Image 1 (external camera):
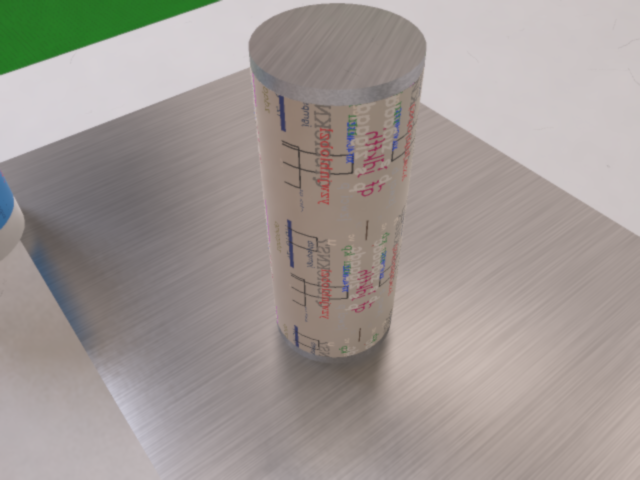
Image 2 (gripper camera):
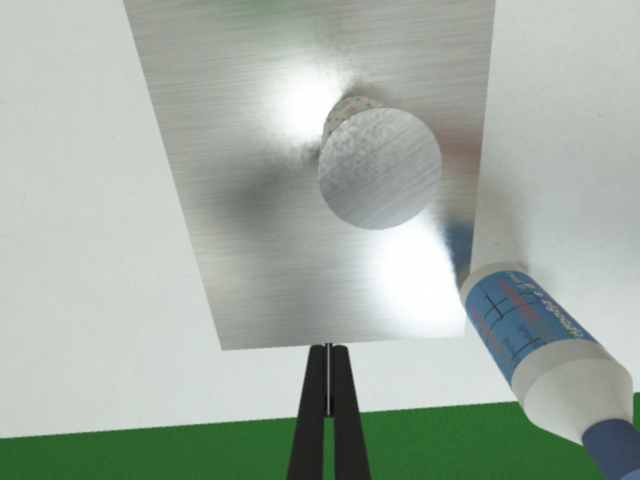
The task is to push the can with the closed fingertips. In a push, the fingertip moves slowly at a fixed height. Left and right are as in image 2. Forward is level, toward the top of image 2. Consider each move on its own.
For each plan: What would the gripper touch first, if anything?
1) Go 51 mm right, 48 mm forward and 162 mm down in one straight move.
The can
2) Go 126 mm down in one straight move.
Nothing
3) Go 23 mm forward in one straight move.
Nothing
